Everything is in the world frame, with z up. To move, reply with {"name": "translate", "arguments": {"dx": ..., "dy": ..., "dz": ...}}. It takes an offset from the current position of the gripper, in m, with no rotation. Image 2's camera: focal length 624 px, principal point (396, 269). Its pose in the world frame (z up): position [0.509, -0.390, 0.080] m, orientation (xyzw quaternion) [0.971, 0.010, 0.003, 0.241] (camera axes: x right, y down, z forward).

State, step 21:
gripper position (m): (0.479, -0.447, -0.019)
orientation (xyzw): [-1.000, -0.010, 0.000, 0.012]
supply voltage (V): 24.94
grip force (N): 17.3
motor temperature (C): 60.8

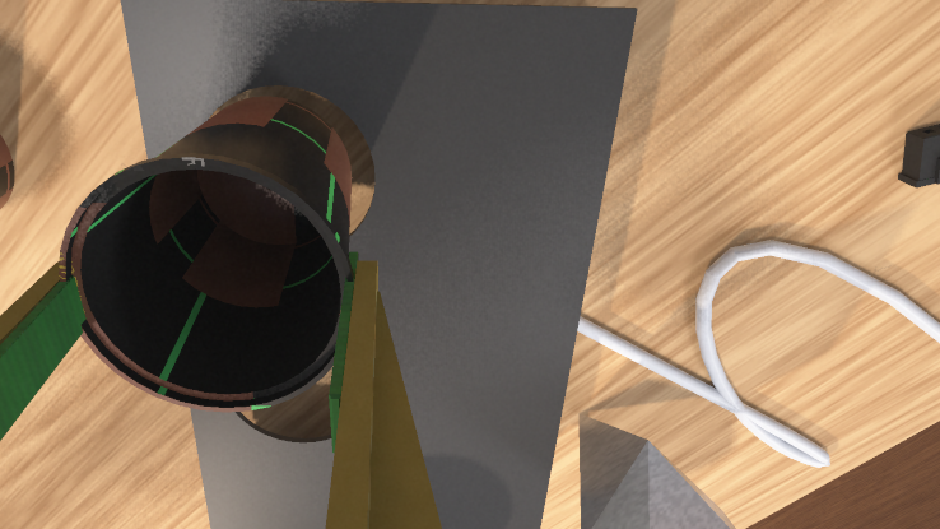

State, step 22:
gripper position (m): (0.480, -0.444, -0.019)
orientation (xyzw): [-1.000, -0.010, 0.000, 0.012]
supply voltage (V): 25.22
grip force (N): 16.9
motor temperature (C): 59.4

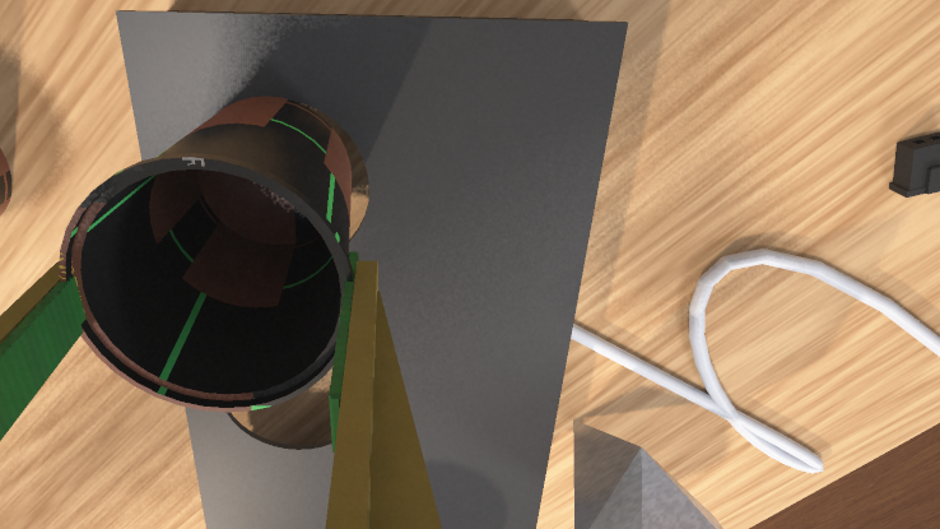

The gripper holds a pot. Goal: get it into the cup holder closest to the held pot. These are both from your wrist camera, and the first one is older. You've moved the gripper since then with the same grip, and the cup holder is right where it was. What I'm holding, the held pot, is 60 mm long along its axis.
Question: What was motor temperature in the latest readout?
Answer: 59.4 C

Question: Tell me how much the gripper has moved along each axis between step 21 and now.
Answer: (0.001, 0.003, 0.000)
